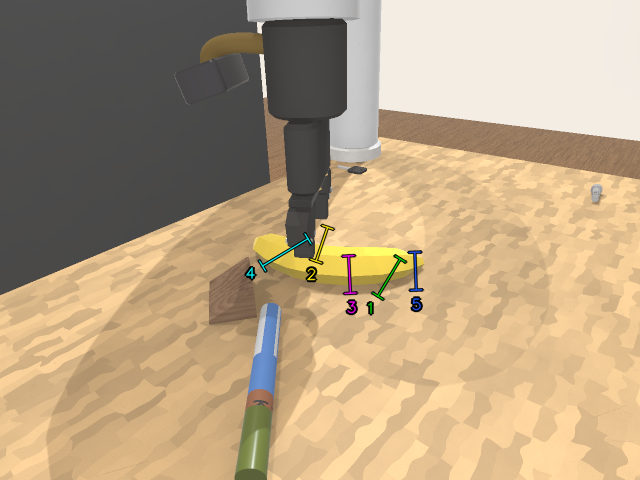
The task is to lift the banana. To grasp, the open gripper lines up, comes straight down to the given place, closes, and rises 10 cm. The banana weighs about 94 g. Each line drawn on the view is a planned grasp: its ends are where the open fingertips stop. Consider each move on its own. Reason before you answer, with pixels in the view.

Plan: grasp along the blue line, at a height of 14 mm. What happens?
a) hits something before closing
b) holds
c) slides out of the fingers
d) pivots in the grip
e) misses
Open fingertips: (416, 290) and (414, 252)
Way in: clear.
The fingers overlap it by 6 mm from their tips.
They meet a corner or a slope.
That's too steep for friction to hold.
Answer: c

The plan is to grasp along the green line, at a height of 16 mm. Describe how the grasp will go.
Open fingertips: (377, 296) and (400, 258)
Way in: a finger hits the banana at (393, 249).
Answer: A finger hits the banana on the way in.

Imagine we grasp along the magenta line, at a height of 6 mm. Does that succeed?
Open fingertips: (350, 293) and (348, 255)
Way in: clear.
The fingers overlap it by 23 mm from their tips.
Width at the pads: 33 mm
Once gripped, the pads press on it head-on.
Weight: about 94 g
Center of mass: (325, 259), 25 mm horizontally from the middle of where it's gripped
The pads can hold that.
Answer: Yes.
